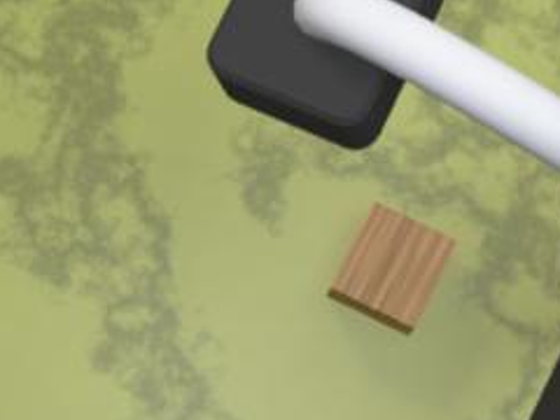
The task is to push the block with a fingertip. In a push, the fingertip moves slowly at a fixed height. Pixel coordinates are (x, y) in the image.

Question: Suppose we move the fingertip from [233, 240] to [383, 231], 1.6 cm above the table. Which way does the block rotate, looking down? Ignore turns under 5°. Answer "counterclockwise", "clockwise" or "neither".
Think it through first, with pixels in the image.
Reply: In the image, it goes mostly right.
The center of mass is at [390, 268].
The push's line passes above the center of mass.
Pushing right, above the center of mass, turns it clockwise.
Answer: clockwise
